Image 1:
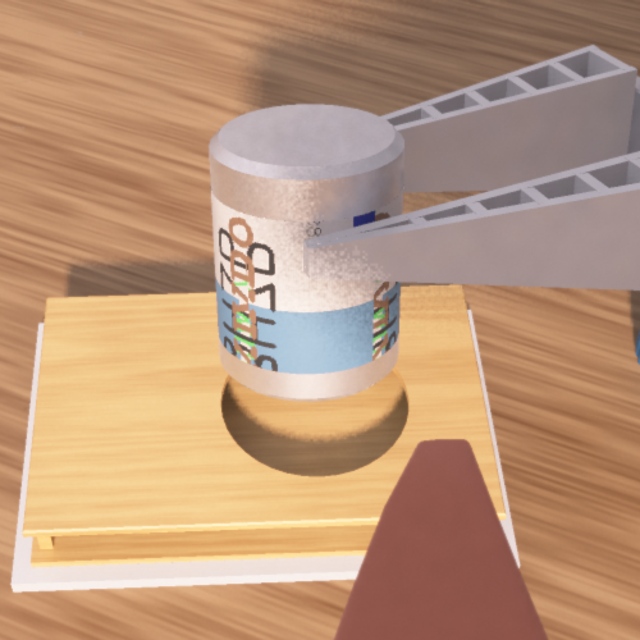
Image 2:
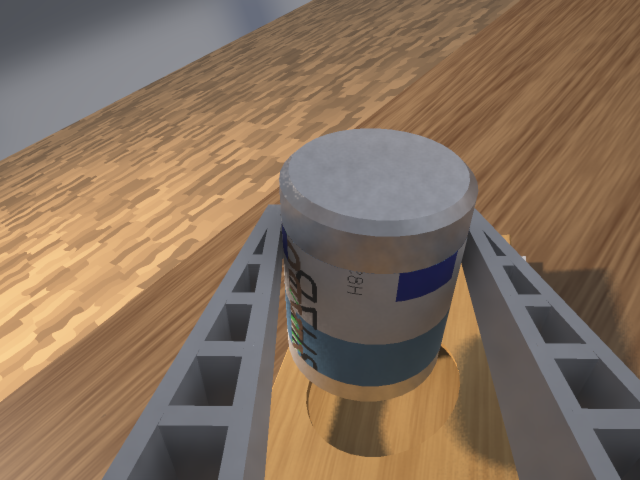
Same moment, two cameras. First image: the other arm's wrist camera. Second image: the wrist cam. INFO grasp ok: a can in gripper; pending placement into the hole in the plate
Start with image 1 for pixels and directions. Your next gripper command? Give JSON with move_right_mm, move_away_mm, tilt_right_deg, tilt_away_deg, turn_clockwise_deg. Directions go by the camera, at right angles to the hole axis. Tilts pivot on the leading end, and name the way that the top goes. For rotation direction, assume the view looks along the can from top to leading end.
{"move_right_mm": 1.6, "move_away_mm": 1.3, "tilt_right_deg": 2, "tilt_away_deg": -18, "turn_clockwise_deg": 0}
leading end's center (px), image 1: (308, 359)
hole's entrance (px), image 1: (314, 400)
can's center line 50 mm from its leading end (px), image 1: (306, 152)
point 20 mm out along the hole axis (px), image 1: (316, 344)
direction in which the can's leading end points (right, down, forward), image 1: [0.02, 0.86, 0.51]
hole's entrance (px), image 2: (379, 383)
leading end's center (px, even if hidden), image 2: (362, 340)
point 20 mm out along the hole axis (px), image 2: (361, 335)
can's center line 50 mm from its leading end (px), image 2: (376, 184)
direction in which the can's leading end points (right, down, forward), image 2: [0.00, 0.78, 0.62]
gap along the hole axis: 16.4 mm
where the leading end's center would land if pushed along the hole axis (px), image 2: (377, 378)
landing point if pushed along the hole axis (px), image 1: (307, 404)
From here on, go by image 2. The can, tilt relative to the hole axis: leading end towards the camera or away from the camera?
away
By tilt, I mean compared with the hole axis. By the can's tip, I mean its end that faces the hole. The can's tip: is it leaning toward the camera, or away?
away
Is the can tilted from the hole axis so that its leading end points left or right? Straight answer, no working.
left
